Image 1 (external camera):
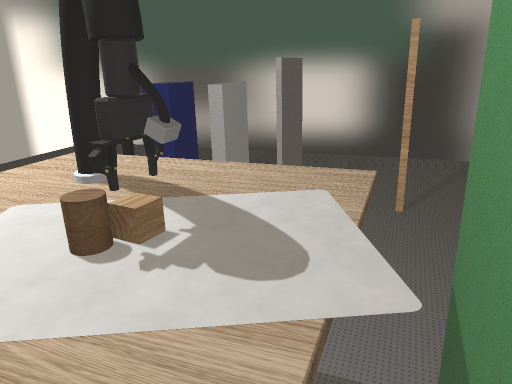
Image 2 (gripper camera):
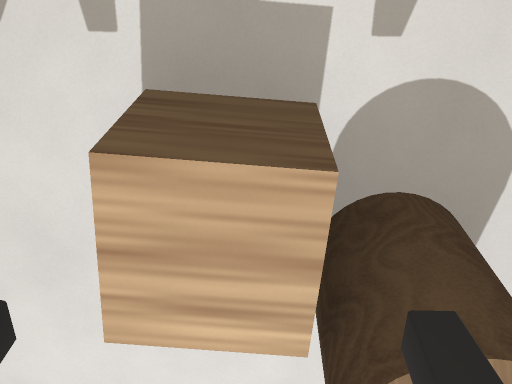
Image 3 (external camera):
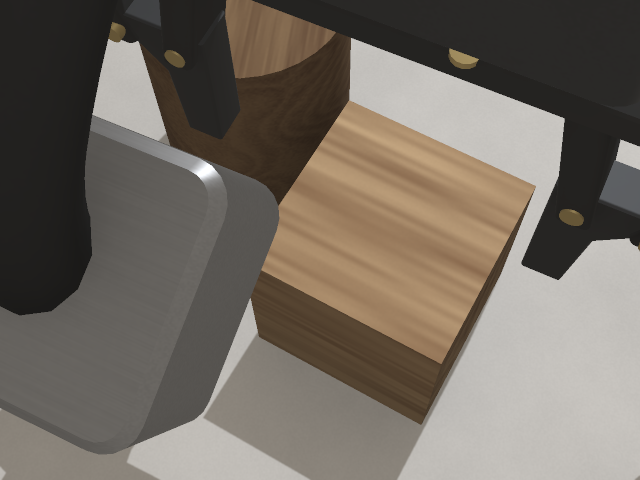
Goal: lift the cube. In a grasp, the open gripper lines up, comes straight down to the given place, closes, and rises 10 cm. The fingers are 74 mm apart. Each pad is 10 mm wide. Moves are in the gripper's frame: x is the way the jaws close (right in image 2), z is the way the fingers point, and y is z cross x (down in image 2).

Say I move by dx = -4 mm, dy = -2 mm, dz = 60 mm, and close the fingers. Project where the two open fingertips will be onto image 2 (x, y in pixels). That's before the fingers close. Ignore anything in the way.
(91, 179) and (338, 184)

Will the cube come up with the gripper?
Yes.
